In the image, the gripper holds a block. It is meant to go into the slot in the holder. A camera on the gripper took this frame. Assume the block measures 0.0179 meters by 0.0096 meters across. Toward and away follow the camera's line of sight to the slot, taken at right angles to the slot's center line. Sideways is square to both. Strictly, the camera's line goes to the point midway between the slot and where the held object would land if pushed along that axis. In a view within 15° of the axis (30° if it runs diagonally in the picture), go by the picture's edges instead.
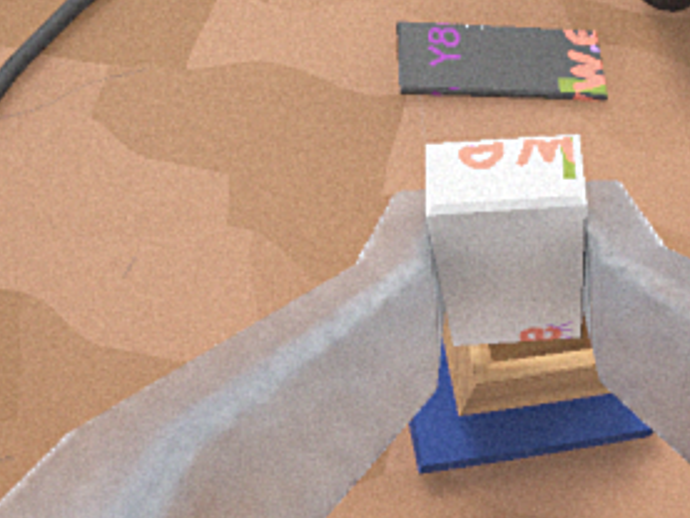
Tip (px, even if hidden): (515,313)
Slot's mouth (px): (547,316)
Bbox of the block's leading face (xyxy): [458, 285, 574, 342]
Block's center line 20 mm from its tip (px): (509,243)
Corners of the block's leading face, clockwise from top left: (458,292), (570,285), (574,334), (459,342)
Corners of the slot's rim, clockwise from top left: (480,291), (597,277), (614,341), (494,358)
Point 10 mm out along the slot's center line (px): (563,290)
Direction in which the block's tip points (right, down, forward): [0.00, 0.53, 0.85]
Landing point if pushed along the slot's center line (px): (499,343)

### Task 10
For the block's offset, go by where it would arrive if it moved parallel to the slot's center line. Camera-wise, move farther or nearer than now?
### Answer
Farther

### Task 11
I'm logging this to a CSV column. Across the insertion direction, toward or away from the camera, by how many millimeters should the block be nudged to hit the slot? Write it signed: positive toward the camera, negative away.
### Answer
-8.1

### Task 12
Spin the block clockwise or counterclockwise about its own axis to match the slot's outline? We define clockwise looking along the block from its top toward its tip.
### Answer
Counterclockwise

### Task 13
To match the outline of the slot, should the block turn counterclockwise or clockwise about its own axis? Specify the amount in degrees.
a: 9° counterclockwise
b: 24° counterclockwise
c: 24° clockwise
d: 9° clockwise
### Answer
a
